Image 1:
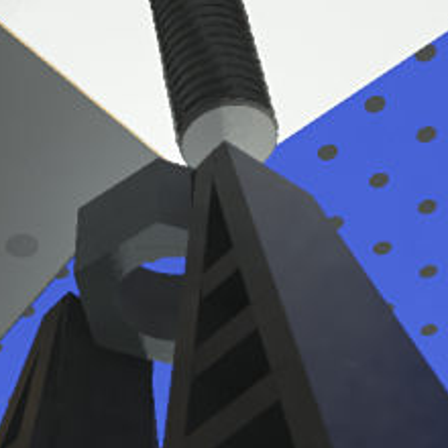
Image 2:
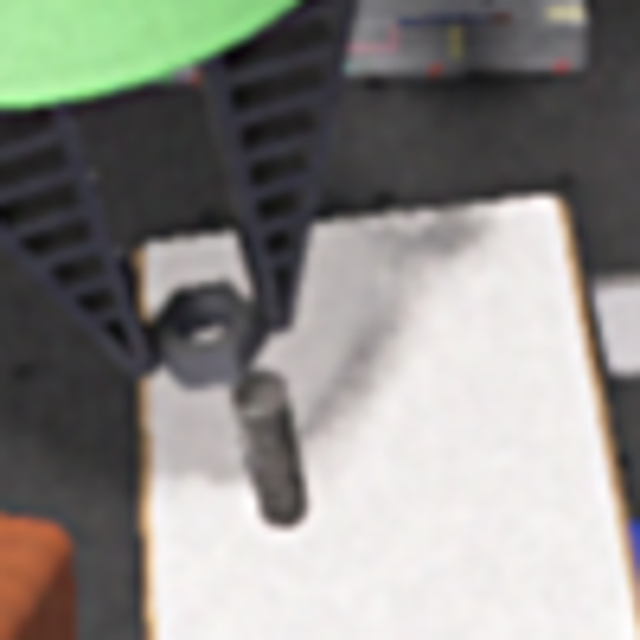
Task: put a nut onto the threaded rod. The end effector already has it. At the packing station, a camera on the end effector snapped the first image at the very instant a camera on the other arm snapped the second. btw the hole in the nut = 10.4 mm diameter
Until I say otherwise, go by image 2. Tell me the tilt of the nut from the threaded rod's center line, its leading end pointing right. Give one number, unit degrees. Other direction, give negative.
3
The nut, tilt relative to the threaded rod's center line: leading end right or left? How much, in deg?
3° right
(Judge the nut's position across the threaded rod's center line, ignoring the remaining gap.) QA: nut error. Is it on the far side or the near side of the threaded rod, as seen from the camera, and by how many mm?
Far side, 3 mm
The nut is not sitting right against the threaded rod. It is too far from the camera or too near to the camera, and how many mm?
Too far from the camera, by 3 mm.
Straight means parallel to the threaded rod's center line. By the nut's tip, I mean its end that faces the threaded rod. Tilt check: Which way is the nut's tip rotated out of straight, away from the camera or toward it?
The tip is rotated 8° toward the camera.
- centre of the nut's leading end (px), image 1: (175, 233)
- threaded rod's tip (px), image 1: (229, 142)
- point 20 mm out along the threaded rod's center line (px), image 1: (266, 302)
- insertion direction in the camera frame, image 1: [-0.13, -0.76, 0.64]
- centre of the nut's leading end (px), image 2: (212, 353)
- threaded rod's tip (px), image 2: (258, 391)
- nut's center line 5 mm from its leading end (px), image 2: (206, 332)
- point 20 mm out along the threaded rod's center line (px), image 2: (243, 317)
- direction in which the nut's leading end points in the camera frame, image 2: [0.09, 0.66, 0.75]
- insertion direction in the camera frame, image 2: [0.01, 0.57, 0.82]
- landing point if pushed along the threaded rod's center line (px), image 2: (220, 385)
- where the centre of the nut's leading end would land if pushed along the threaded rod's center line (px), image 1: (163, 166)
